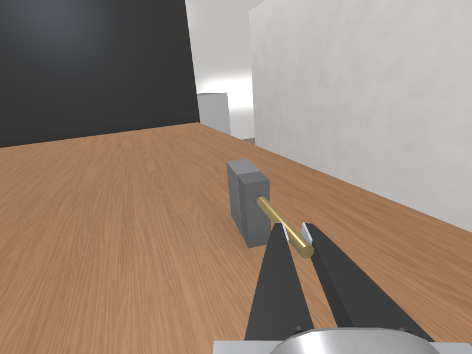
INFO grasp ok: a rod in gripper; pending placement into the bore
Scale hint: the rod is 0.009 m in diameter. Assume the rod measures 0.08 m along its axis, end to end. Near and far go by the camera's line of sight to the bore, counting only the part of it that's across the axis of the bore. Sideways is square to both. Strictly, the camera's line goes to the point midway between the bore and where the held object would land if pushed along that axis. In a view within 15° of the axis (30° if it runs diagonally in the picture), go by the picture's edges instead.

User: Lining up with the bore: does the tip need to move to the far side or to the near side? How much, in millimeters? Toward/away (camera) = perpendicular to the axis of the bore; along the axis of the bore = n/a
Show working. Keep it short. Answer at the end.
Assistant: Tip at [261, 201], bore at [258, 199]
Gap along the axis ≈ 11.8 mm
Pushed straight in, it lands at [257, 195]
Its miss has a component of 4.1 px to the near side
Scale that way ≈ 0.91 px/mm
Offset = 4.1 / 0.91 = 4.5 mm
Answer: Far side, 4.5 mm
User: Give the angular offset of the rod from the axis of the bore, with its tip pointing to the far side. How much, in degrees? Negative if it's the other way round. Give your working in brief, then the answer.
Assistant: If it were straight, the rod would be seen about 32° from end-on
It's seen about 30° from end-on
Its tail end leans 32 - 30 = 2° to the near side, so its tip points to the far side
Answer: 2
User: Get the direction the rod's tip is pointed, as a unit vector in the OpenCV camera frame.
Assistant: [-0.24, -0.29, 0.93]
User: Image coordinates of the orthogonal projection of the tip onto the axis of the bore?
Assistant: [263, 205]
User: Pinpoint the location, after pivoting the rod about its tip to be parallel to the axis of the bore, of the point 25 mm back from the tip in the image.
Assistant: [272, 213]
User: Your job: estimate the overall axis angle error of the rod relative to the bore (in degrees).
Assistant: 2 degrees
